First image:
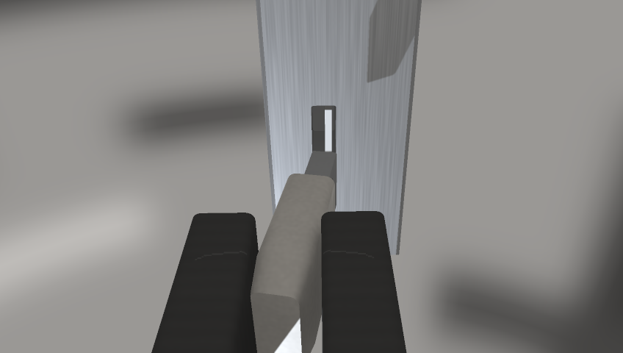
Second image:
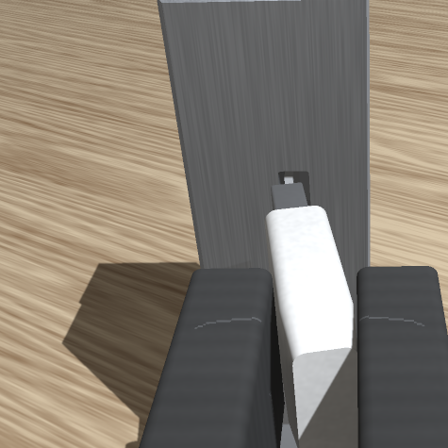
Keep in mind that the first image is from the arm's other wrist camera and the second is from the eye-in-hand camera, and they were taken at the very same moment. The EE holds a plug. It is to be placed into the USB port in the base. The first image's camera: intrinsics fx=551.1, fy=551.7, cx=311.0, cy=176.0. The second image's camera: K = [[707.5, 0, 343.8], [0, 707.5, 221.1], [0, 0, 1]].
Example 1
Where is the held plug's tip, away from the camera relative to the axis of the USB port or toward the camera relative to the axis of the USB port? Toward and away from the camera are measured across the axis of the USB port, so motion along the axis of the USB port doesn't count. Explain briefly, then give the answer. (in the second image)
The second image: tip at (289, 219), USB port at (295, 205)
The first image: tip at (324, 178), USB port at (323, 133)
Let g be the gap along the axis, d the offset away from the second image's camera, and s the offset to the right in the second image
s ≈ -0.7 mm
In the second image it looks 2.1 mm out along the axis: 0.52 g + 0.85 d + 0.01 s = 2.1
In the first image it looks 8.3 mm out along the axis: 0.5 g - 0.85 d - 0.16 s = 8.3
Solving: g = 10.1 mm, d = -3.7 mm
Final answer: toward
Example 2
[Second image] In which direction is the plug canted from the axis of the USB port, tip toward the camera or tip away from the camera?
away
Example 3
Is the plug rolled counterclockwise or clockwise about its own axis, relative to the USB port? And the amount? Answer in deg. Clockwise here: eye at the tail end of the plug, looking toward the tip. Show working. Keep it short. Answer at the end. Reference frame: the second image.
Across its tip, its midline runs from (273, 220) to (304, 217)
Matched to the USB port, that would run from (273, 220) to (304, 217)
So it's rolled about 0°
Final answer: 0 degrees
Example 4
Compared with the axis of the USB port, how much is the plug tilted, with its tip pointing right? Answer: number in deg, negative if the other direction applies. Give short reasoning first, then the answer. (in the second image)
Tip at (289, 219)
30 mm back along its center line: (318, 360)
If it were straight, that would be at (268, 365)
The difference has a component of 48.8 px right
At about 9.13 px/mm, that's 48.8 / 9.13 = 5.3 mm
Its tail end leans asin(5.3 / 30) = 10° that way, so its tip points left
Final answer: -10
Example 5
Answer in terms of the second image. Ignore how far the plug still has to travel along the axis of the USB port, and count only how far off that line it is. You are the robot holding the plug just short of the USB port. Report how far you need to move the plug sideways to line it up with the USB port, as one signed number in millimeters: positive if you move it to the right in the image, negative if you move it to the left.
+0.7 mm
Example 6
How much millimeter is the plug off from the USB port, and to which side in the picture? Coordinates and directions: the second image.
0.7 mm to the left
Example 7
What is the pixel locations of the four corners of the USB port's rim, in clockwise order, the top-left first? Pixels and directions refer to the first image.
(311, 105), (336, 105), (336, 159), (312, 159)
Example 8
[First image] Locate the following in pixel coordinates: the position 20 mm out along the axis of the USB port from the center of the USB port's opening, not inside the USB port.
(325, 192)
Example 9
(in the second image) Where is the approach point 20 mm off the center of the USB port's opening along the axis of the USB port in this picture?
(285, 281)
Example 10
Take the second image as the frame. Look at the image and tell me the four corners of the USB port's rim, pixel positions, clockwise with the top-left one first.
(277, 171), (308, 171), (312, 237), (283, 237)
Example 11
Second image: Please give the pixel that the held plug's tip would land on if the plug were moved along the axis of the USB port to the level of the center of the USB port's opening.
(293, 184)
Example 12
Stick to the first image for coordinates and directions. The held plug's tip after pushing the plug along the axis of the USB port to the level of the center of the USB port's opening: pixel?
(324, 149)
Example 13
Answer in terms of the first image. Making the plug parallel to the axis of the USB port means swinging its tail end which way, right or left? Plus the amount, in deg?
11 degrees right
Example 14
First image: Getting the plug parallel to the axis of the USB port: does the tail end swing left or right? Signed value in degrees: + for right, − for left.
11
